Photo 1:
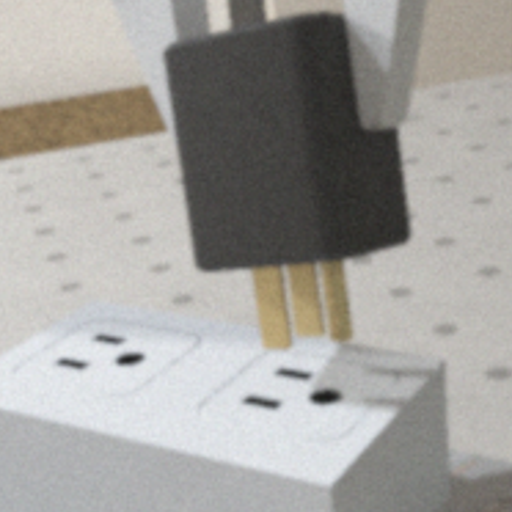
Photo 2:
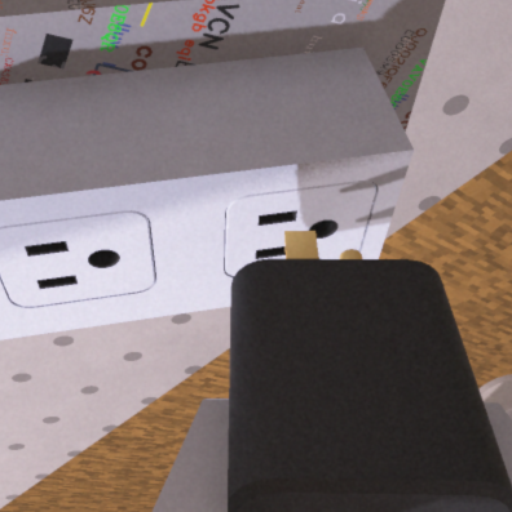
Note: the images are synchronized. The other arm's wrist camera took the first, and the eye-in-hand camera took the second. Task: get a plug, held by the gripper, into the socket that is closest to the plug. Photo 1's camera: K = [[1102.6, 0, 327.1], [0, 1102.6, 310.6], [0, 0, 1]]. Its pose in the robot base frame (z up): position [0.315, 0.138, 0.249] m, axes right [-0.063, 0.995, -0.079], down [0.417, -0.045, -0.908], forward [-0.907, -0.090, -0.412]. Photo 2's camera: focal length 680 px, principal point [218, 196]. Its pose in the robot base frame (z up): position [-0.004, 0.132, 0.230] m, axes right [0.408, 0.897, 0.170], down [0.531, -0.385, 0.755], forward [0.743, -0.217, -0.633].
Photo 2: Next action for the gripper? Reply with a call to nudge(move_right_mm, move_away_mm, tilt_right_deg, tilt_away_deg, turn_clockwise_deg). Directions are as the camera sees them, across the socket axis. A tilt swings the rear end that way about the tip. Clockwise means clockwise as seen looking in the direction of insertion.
nudge(-3.5, 3.3, 7, 16, 0)
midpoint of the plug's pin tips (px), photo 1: [316, 341]
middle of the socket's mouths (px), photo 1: [300, 392]
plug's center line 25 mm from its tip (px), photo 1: [299, 217]
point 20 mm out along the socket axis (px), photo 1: [290, 301]
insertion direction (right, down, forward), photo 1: [0.08, 0.91, 0.41]
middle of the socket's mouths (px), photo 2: [297, 232]
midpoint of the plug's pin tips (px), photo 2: [322, 255]
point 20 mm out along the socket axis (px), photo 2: [321, 309]
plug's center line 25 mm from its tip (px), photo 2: [335, 347]
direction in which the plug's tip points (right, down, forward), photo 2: [0.03, -0.60, 0.80]
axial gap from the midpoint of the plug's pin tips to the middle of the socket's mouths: 9.7 mm
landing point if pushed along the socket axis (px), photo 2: [310, 219]
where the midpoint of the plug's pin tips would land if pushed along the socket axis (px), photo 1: [320, 384]
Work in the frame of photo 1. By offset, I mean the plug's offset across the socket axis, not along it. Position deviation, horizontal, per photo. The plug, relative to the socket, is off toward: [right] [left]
Right
